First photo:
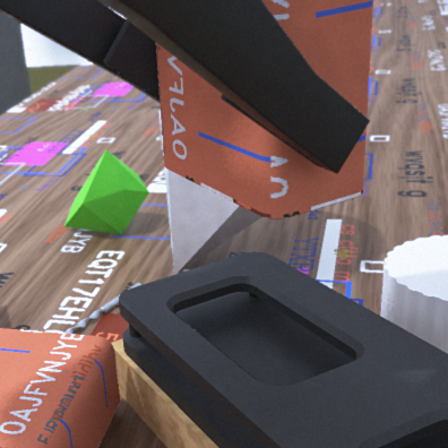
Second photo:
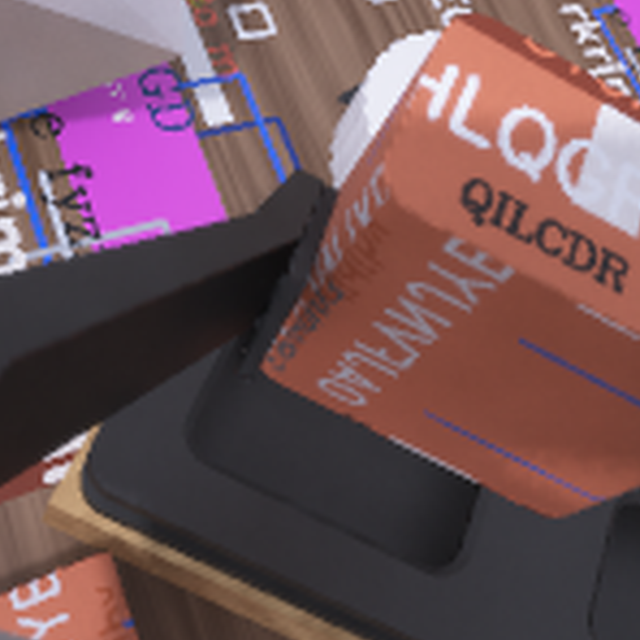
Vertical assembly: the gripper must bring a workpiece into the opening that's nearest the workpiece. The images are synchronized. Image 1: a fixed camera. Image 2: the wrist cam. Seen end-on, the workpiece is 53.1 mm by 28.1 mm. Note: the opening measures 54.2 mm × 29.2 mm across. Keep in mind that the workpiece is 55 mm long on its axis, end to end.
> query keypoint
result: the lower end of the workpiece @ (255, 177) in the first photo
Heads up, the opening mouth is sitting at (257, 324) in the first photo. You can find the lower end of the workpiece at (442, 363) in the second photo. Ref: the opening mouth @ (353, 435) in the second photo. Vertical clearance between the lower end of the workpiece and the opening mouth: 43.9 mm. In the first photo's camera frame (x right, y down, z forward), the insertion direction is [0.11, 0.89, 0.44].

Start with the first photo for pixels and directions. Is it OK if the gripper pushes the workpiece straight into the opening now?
Yes. It's lined up and straight, so push it straight in.
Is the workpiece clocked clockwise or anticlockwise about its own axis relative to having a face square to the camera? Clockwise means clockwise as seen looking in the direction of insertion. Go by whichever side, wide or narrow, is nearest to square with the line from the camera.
anticlockwise
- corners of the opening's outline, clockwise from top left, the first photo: (165, 301), (245, 275), (366, 351), (273, 387)
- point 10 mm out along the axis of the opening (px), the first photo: (257, 293)
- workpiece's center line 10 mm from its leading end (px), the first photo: (254, 140)
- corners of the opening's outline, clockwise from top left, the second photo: (256, 302), (502, 428), (456, 576), (183, 443)
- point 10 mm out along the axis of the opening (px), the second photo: (370, 421)
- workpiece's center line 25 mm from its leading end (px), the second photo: (513, 304)
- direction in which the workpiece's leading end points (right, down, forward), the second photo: [-0.39, 0.48, 0.79]
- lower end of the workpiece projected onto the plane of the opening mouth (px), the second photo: (354, 437)
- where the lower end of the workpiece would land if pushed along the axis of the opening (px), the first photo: (257, 324)
